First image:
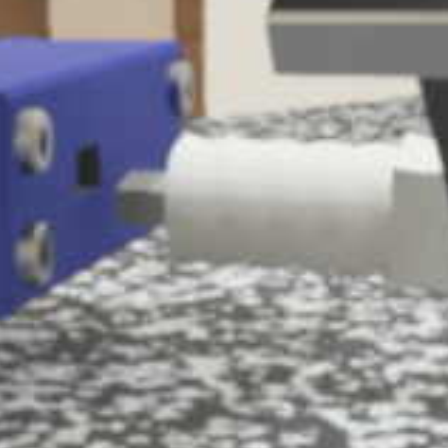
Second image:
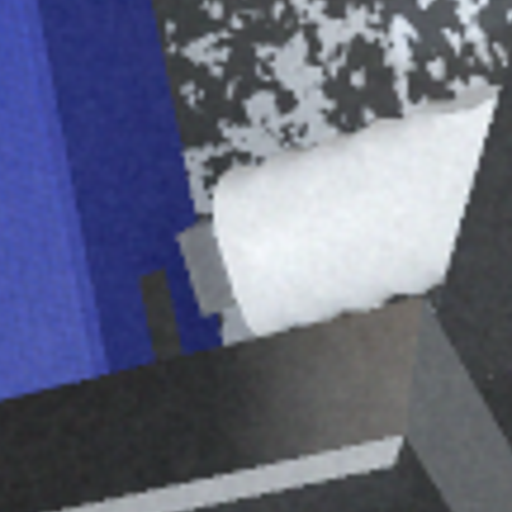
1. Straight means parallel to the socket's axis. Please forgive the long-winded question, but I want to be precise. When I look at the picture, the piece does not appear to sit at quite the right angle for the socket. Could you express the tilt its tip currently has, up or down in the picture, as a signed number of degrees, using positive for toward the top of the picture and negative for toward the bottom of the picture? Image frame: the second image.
-2.8°

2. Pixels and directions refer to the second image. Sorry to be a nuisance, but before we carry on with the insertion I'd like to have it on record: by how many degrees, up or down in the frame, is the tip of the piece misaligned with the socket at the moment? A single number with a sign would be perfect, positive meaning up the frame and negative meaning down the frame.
-2.8°

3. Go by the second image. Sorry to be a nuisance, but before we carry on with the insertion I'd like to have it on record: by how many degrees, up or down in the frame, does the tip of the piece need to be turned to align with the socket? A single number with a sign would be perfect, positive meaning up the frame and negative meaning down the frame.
+2.8°

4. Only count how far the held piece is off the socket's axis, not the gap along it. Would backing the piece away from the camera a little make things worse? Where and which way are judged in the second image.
Yes

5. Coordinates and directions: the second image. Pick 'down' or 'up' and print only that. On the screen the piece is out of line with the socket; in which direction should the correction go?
down

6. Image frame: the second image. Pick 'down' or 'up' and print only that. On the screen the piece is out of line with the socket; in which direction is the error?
up

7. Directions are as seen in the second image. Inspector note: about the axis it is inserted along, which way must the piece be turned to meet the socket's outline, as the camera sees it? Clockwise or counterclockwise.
clockwise

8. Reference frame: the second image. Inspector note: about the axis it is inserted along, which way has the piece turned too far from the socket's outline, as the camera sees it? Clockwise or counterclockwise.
counterclockwise

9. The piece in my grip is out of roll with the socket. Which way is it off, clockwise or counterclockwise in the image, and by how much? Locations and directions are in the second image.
Counterclockwise, by 7.0°.
